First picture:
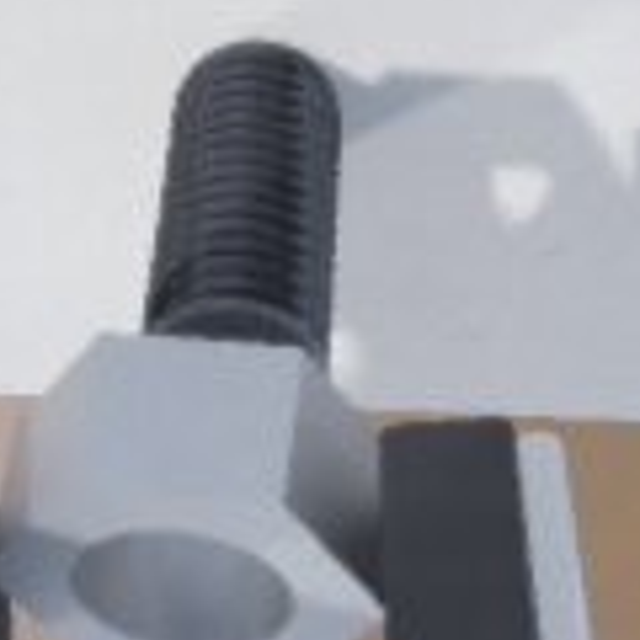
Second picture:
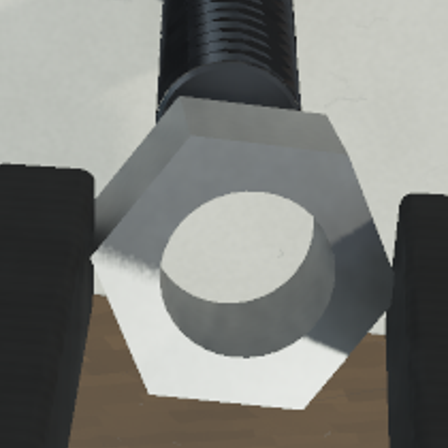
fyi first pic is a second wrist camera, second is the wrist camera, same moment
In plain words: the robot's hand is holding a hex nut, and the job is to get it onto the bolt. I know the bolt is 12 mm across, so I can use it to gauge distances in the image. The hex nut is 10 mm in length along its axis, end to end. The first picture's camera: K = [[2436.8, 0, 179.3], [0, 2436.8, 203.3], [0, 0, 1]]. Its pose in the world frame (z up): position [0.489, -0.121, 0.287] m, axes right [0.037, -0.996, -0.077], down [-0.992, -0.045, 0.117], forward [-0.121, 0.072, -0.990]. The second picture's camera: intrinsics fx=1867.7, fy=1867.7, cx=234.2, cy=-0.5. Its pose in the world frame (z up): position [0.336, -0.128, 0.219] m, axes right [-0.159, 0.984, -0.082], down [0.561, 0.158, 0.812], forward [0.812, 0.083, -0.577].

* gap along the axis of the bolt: 8.9 mm
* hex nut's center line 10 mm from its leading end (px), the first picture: (182, 590)
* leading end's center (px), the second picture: (232, 225)

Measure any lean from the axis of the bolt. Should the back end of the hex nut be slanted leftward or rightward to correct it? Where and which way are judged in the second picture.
It should be slanted leftward.

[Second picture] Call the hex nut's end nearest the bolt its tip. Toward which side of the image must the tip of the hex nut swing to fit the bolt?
Right
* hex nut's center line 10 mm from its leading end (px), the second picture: (247, 274)

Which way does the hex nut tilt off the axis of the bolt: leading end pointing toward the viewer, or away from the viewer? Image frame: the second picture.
away

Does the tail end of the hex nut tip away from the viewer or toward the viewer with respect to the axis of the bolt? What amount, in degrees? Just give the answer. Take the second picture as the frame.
toward, 12 degrees
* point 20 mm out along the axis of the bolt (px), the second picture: (229, 269)
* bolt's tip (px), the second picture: (228, 129)
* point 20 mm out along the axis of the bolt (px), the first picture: (208, 623)

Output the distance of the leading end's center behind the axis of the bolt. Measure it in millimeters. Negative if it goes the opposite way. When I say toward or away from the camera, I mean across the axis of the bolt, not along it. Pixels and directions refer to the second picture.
+3.4
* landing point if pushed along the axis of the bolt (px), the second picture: (231, 166)
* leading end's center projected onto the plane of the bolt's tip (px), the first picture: (218, 337)
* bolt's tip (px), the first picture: (231, 379)
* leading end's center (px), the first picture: (207, 439)
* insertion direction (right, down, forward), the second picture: [0.00, -0.42, 0.91]

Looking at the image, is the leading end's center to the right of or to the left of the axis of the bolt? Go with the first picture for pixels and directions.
left

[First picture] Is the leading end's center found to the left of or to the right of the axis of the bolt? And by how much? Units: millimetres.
left, 1.1 mm
